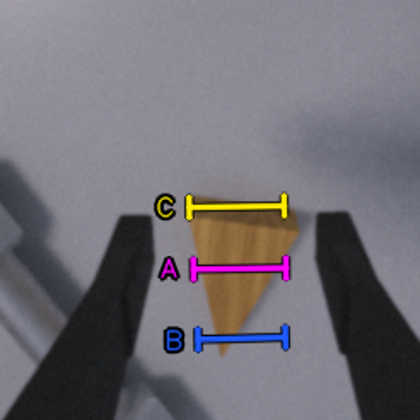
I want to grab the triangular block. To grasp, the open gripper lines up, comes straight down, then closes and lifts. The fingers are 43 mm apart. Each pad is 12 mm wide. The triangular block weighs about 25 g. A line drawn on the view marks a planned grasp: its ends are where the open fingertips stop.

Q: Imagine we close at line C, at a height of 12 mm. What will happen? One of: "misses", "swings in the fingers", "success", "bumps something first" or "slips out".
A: bumps something first
